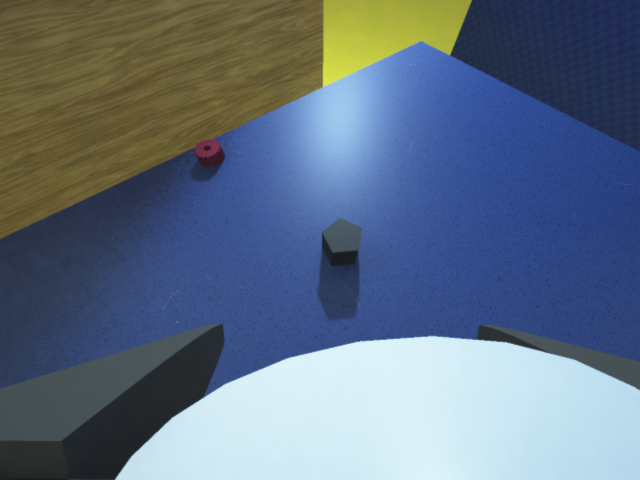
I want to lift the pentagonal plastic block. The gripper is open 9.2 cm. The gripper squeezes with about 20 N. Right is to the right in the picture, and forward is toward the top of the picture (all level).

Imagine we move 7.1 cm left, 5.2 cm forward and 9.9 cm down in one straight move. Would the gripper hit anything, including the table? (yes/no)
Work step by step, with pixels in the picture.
Path of the gripper's tip: (350, 334) to (246, 285)
Height above the table: 12.4 cm to 2.5 cm
Nothing is in the way.
Answer: no

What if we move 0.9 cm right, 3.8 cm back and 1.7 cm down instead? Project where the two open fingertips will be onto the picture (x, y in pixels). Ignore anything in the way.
(246, 456) and (510, 458)

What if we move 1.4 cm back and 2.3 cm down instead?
(236, 376) and (457, 377)

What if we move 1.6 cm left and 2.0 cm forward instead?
(193, 281) and (422, 282)
